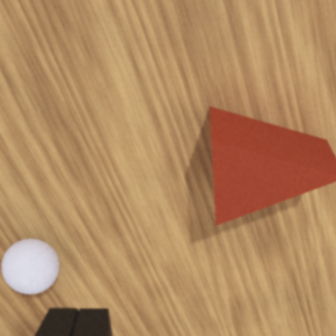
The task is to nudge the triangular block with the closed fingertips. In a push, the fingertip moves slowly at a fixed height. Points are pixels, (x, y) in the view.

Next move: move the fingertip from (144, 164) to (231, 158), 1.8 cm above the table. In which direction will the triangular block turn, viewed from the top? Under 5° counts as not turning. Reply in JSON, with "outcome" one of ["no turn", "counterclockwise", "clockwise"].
{"outcome": "no turn"}
